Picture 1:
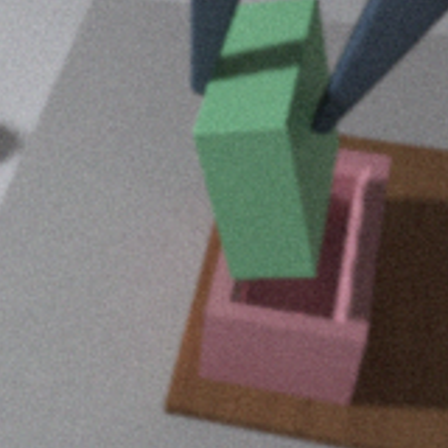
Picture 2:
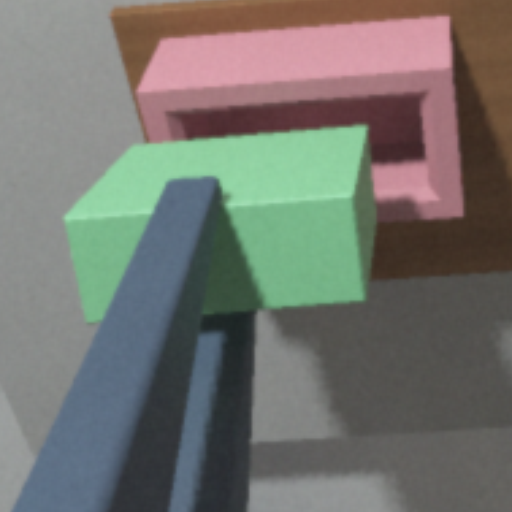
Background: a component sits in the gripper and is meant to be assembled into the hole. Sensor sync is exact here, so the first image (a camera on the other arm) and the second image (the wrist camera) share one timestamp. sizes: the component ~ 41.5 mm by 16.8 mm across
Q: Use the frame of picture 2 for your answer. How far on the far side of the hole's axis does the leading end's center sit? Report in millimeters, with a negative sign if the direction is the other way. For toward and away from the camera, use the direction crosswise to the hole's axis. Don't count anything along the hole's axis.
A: -1.2

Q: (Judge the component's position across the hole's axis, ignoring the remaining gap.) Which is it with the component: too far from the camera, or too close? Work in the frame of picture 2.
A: Too close to the camera, 1.2 mm.

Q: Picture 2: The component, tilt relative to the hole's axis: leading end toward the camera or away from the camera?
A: Away

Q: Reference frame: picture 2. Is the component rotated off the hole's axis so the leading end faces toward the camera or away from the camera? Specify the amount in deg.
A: 15° away

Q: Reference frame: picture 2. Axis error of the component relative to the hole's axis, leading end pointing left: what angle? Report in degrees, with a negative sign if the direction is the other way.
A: -4

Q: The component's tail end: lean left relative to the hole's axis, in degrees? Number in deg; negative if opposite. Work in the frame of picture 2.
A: 4
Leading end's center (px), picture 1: (287, 209)
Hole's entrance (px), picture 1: (303, 230)
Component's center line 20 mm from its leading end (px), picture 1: (272, 132)
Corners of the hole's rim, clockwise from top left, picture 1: (272, 156), (360, 170), (337, 314), (239, 296)
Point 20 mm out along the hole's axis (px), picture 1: (315, 162)
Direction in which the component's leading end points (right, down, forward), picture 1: [0.28, 0.67, 0.68]
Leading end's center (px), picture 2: (256, 180)
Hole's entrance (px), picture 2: (306, 157)
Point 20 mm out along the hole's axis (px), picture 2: (295, 219)
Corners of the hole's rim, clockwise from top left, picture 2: (177, 119), (419, 101), (429, 192), (200, 209)
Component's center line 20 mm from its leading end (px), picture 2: (236, 219)
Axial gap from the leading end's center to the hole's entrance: 12.5 mm
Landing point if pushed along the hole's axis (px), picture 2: (265, 143)
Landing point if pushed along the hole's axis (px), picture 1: (281, 250)

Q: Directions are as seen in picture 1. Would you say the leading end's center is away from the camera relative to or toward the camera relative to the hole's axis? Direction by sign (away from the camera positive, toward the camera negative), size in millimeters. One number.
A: -7.1

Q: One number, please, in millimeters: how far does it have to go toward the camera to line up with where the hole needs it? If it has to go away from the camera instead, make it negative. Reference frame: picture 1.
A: -7.1 mm
